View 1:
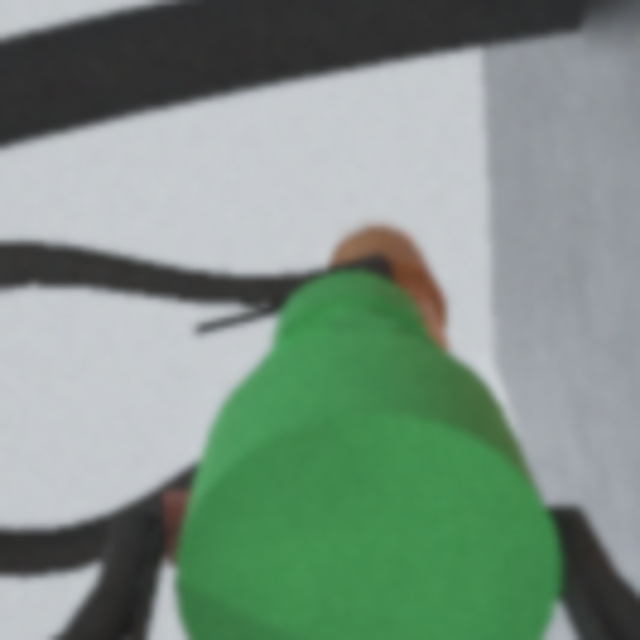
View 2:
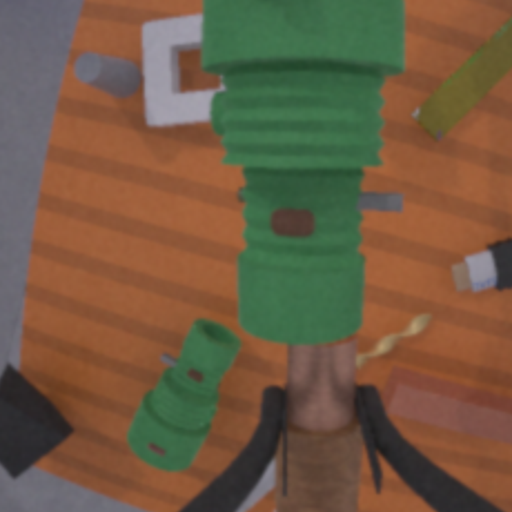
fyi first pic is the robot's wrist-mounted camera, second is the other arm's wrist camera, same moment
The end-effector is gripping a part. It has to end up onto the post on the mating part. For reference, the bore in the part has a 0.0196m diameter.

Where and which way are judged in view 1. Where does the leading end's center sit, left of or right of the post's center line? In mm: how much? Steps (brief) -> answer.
Leading end at [350, 347], post at [402, 353]
Gap along the axis ≈ 6.9 mm
Pushed straight on, it lands at [348, 337]
Its miss has a component of 48.2 px left
Scale that way ≈ 5.09 px/mm
Offset = 48.2 / 5.09 = 9.5 mm
Final answer: Left, 9.5 mm

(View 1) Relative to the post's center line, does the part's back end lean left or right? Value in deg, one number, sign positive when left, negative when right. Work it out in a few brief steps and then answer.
Leading end at [350, 347]
50 mm back along its center line: [358, 456]
If it were straight, that would be at [371, 452]
The difference has a component of 13.8 px left
At about 6.79 px/mm, that's 13.8 / 6.79 = 2.0 mm
Its back end leans asin(2.0 / 50) = 2° that way, so its leading end points right
Final answer: +2

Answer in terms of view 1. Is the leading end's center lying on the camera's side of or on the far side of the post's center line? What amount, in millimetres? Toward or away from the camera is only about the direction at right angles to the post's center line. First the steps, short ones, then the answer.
View 1: leading end at [350, 347], post at [402, 353]
View 2: leading end at [300, 320], post at [322, 332]
Let g be the gap along the axis, d the offset away from view 1's camera, and s the offset to the right in view 1
s ≈ -9.5 mm
In view 1 it looks -4.3 mm out along the axis: 0.33 g + 0.94 d + 0.06 s = -4.3
In view 2 it looks 2.9 mm out along the axis: 0.94 g + 0.04 d + 0.35 s = 2.9
Solving: g = 6.9 mm, d = -6.4 mm
Final answer: Camera's side, 6.4 mm
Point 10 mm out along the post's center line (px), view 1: [408, 369]
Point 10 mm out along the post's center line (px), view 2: [323, 296]
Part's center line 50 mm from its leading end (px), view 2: [302, 109]
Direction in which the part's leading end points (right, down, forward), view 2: [-0.01, 0.97, 0.23]
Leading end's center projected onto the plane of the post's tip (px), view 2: [300, 346]
